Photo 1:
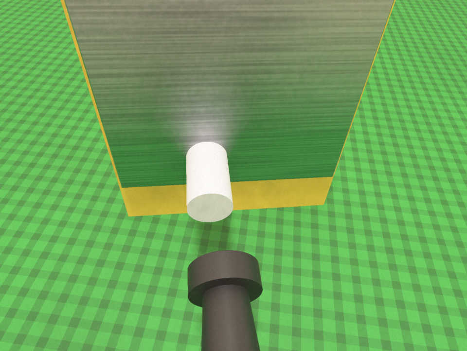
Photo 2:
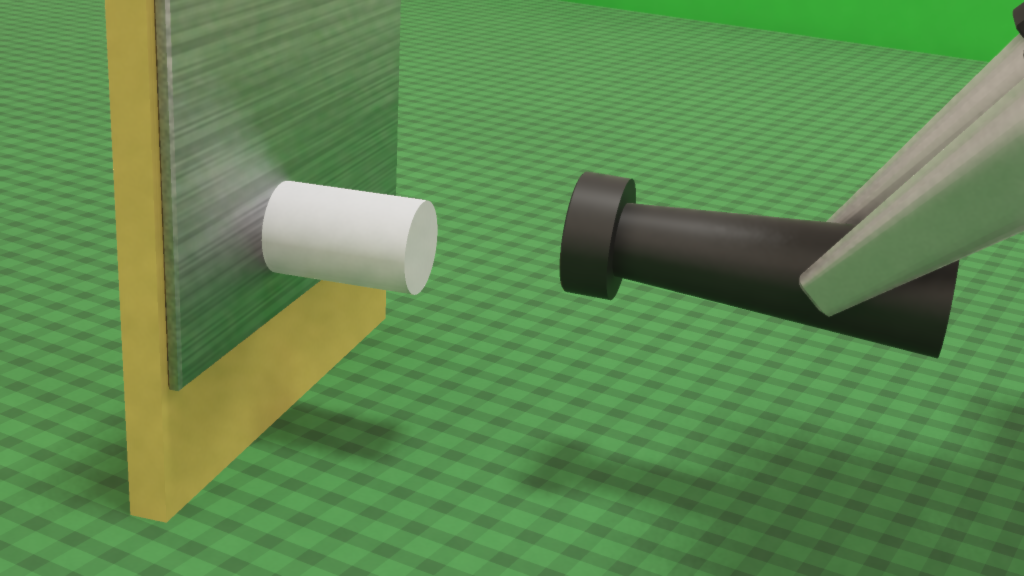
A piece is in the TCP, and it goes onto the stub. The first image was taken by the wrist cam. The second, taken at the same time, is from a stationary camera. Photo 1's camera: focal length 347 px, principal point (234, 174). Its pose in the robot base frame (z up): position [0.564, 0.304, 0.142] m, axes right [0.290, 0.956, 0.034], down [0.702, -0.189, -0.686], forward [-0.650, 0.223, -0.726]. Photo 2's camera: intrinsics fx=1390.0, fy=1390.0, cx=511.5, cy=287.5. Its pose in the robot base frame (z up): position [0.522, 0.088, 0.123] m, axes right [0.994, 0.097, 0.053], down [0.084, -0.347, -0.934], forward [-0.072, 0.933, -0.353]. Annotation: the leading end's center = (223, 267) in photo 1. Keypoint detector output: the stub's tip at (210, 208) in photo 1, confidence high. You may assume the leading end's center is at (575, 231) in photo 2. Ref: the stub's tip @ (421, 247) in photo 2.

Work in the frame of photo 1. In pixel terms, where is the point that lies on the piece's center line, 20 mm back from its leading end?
(229, 338)
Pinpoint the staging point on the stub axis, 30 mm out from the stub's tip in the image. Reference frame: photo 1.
(215, 286)
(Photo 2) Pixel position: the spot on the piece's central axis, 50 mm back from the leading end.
(867, 282)
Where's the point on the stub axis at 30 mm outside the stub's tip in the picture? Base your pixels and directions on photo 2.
(584, 272)
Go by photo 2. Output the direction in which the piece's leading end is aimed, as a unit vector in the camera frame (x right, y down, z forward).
[-0.96, -0.18, 0.24]
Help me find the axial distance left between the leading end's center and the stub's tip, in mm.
27 mm
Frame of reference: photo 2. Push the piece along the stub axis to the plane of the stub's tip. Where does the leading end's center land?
(427, 210)
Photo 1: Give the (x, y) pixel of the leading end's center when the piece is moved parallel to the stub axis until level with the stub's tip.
(217, 197)
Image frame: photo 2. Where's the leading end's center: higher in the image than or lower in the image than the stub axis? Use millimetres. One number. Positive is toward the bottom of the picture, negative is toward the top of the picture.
-7
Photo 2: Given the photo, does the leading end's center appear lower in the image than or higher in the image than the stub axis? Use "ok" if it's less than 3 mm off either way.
Higher
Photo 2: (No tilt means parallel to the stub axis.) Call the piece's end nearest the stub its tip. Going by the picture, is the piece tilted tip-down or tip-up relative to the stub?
tip-up
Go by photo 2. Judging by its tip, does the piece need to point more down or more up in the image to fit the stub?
down
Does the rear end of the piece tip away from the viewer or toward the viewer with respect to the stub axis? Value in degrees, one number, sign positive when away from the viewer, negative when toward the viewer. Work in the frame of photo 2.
1
